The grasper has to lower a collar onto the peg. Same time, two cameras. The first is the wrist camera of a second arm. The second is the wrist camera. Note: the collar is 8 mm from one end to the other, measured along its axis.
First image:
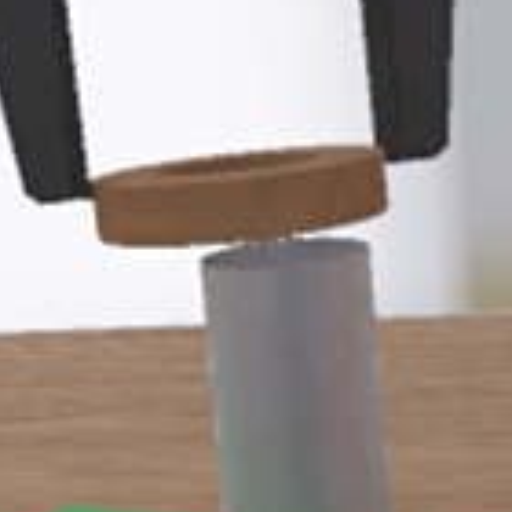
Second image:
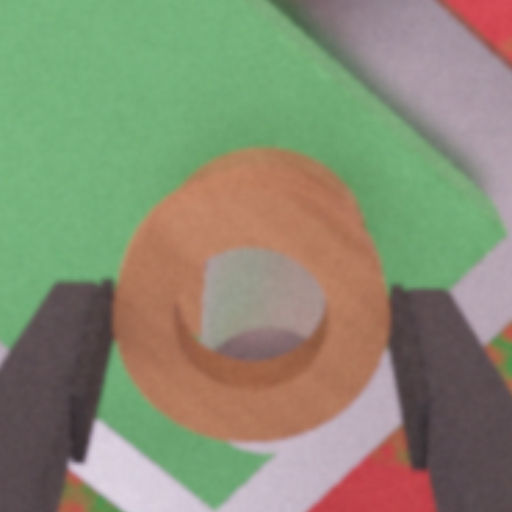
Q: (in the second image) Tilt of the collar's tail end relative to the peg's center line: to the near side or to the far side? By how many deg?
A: near side, 2°
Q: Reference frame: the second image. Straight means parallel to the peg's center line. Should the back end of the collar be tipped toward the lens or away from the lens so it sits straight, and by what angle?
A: Away from the lens, 2°
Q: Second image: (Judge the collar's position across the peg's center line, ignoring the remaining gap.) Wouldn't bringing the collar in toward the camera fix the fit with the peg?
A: No
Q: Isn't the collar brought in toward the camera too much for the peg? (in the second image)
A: Yes
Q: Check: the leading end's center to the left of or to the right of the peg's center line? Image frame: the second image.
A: left
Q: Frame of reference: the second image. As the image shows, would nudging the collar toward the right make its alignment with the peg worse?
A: No
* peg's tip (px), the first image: (284, 252)
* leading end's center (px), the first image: (244, 223)
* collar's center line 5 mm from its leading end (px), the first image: (240, 188)
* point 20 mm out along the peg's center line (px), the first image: (270, 101)
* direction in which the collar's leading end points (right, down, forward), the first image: [0.10, 0.98, 0.15]
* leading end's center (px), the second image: (251, 293)
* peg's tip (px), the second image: (268, 391)
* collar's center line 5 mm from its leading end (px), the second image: (251, 308)
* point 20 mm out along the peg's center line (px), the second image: (270, 468)
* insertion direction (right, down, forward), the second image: [0.00, -0.25, 0.97]
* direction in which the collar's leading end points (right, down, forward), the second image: [0.02, -0.22, 0.97]
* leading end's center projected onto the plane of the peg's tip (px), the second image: (251, 288)
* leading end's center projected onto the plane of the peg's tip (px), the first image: (245, 234)
